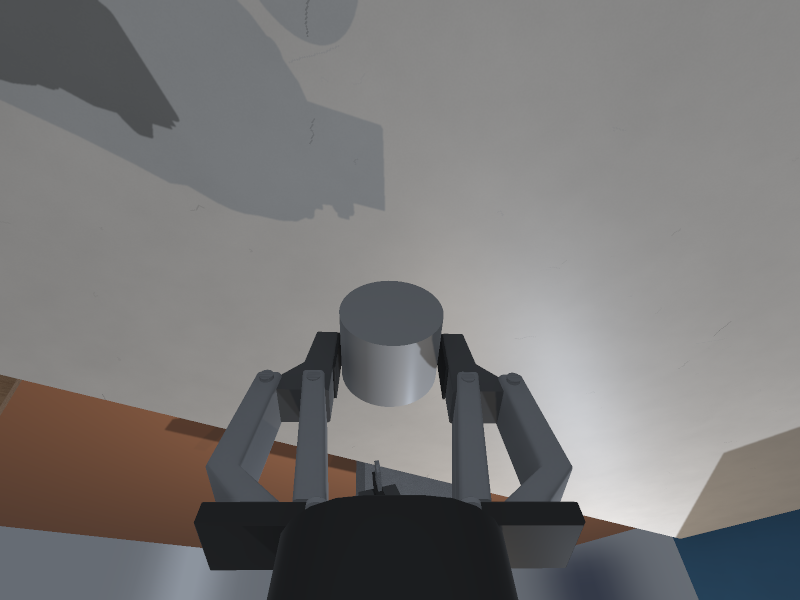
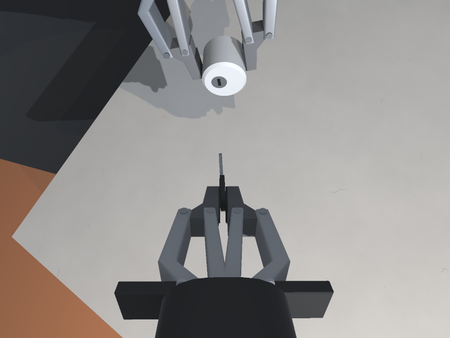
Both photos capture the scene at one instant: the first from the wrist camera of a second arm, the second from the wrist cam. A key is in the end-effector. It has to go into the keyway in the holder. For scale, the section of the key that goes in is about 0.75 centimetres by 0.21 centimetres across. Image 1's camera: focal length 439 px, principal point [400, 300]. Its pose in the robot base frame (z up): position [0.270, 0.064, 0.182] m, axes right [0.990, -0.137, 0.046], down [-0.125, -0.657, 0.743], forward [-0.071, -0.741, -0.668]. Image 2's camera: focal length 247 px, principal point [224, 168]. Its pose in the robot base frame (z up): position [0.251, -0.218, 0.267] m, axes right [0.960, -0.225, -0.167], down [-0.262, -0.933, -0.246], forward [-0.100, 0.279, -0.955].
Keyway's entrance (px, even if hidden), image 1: [378, 374]
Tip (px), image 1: [377, 462]
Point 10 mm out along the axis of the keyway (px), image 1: [377, 391]
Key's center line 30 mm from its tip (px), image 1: [379, 494]
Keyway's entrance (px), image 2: [219, 82]
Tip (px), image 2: [220, 154]
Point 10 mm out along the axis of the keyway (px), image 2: [219, 91]
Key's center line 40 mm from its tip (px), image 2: [223, 205]
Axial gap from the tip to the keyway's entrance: 68 mm
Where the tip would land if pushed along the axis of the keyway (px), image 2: [220, 85]
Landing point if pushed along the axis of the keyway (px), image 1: [379, 368]
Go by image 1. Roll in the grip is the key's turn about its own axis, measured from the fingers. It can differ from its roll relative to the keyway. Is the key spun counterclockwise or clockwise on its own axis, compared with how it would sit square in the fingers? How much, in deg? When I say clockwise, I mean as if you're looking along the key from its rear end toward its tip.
0.0°
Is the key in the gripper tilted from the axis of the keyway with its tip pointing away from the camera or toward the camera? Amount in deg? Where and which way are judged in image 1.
Away, 1.1°
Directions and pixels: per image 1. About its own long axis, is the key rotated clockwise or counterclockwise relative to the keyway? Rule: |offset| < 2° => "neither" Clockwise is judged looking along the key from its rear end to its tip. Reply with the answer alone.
Clockwise
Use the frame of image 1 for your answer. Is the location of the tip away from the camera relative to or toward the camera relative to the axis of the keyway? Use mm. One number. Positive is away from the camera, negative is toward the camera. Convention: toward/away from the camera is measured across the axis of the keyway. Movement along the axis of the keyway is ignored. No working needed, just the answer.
4
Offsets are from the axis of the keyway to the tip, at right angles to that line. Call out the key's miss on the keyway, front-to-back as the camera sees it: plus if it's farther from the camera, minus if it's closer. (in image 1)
+4 mm
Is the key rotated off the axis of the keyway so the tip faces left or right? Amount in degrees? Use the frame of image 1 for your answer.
Left, 3.2°
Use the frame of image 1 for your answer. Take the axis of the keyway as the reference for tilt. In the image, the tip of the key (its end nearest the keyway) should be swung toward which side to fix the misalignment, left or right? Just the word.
right
